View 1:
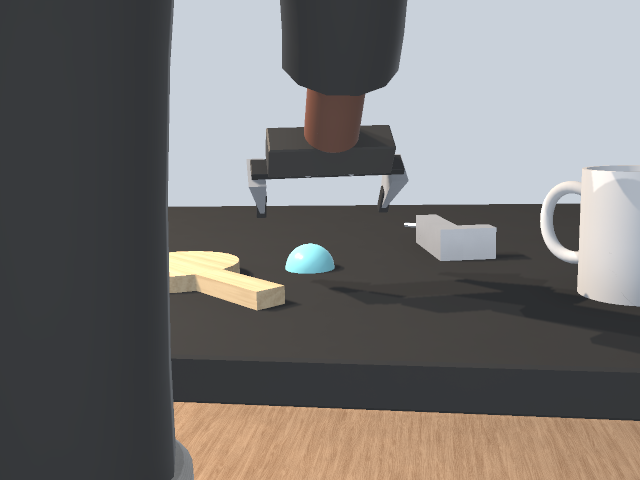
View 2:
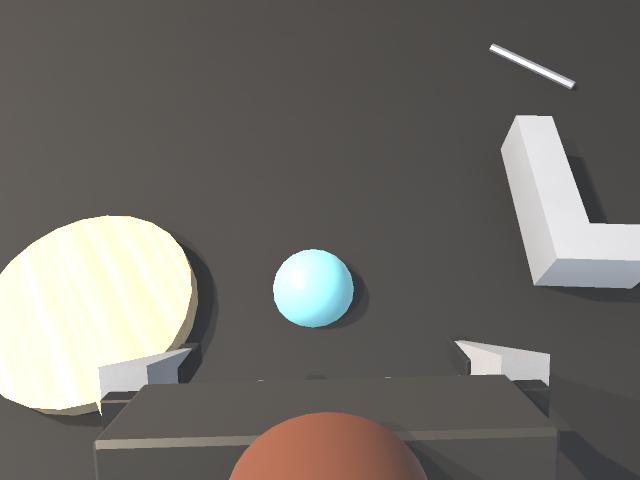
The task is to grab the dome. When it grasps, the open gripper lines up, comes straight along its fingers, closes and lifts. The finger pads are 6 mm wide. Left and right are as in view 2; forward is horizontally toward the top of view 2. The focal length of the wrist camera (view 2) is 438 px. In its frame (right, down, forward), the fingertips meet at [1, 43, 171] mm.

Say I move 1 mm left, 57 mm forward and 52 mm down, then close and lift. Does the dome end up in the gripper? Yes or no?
Yes

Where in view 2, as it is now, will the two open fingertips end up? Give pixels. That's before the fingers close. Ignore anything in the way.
[237, 284] and [406, 280]

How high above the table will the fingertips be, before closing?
8 mm

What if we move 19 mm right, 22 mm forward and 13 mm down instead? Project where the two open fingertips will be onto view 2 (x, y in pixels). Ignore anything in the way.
[258, 315] and [472, 308]
